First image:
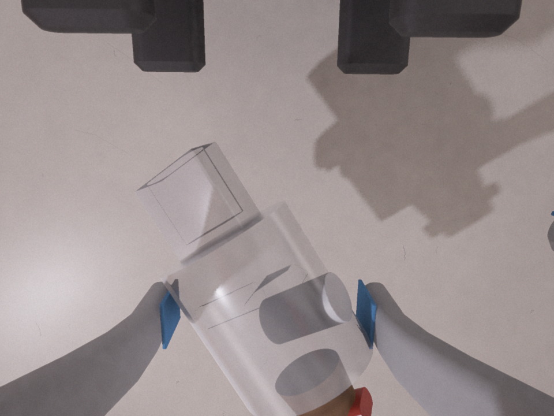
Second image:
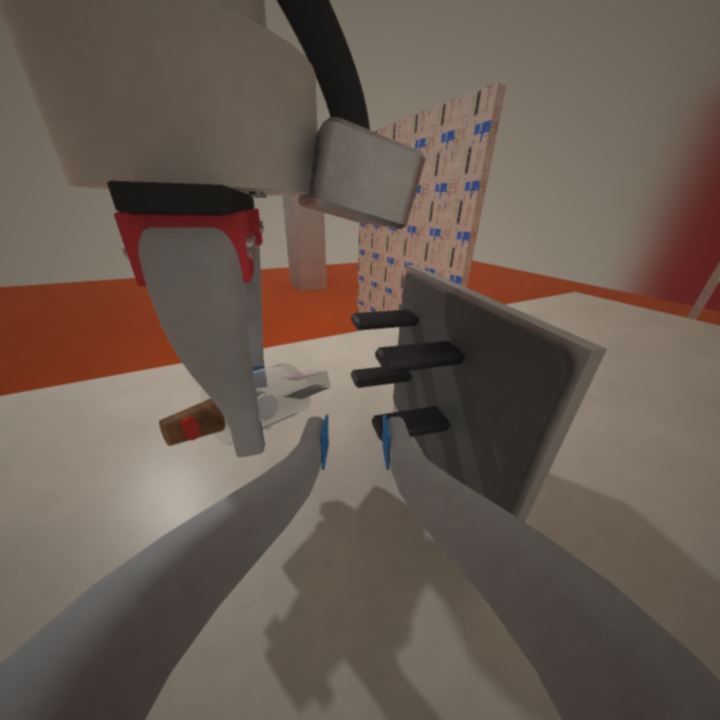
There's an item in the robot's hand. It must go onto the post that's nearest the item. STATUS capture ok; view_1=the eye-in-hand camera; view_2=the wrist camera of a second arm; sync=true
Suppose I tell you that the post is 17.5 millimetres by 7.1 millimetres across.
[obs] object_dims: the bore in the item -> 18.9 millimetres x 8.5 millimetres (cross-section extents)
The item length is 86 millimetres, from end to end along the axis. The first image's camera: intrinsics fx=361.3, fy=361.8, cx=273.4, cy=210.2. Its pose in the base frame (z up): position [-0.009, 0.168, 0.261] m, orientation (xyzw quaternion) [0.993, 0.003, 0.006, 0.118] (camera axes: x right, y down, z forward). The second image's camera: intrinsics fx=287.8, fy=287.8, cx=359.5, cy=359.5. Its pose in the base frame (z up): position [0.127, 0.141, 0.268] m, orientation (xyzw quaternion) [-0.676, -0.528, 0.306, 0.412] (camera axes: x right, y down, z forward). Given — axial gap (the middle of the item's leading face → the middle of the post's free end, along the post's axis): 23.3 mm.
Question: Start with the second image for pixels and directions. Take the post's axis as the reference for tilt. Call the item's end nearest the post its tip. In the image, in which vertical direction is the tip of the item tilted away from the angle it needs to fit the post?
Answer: Up
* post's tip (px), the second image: (353, 379)
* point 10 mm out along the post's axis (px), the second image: (338, 380)
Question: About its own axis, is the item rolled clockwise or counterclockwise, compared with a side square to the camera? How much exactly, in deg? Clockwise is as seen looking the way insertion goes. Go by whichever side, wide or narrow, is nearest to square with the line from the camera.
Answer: clockwise, 13.5 degrees
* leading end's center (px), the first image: (174, 166)
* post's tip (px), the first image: (170, 71)
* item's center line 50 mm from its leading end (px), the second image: (244, 404)
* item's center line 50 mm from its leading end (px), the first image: (278, 327)
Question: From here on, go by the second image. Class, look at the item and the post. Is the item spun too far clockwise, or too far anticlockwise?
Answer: anticlockwise
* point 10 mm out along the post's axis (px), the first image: (172, 112)
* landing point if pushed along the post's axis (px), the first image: (169, 68)
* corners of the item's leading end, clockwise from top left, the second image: (306, 369), (327, 369), (331, 388), (309, 386)
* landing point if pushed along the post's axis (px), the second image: (353, 374)
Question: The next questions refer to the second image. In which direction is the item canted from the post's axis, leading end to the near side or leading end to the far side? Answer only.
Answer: far side
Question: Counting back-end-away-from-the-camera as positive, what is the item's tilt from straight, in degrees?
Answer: -31.3 degrees
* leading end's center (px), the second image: (318, 378)
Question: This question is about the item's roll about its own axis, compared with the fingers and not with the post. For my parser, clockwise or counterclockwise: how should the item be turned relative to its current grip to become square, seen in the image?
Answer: clockwise
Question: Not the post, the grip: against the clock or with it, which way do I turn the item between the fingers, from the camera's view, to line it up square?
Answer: with
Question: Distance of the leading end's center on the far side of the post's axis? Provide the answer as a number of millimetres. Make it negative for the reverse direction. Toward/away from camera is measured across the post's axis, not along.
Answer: -3
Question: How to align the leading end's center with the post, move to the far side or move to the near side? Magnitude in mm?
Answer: far side, 3 mm
